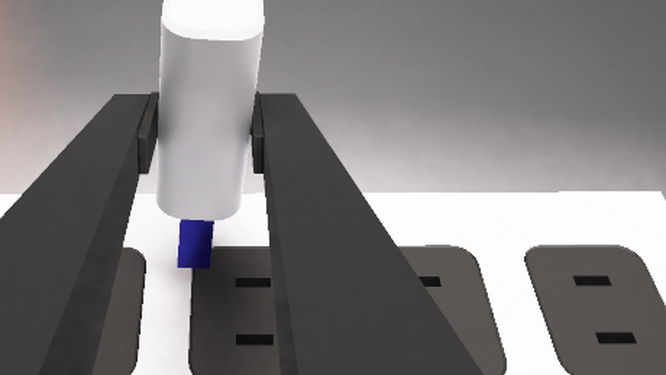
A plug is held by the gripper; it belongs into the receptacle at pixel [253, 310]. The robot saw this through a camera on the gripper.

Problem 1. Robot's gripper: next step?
Swing the plug's upper end 5° to the left, pivoting on its tip. Move the plug 0.0116 m to the right and 0.0121 m nearer to the camera. Then guide it straight in.
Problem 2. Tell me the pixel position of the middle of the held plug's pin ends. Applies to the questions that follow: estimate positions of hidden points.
(194, 240)
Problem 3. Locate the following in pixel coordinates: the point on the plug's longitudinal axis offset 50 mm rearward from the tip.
(209, 44)
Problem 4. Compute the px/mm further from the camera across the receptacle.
4.5
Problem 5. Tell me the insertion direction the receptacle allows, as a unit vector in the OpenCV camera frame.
[0.00, 0.80, 0.60]
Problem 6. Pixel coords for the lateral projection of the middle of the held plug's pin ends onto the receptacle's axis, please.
(254, 290)
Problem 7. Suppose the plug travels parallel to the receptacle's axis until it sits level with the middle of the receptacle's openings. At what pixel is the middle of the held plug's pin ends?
(195, 259)
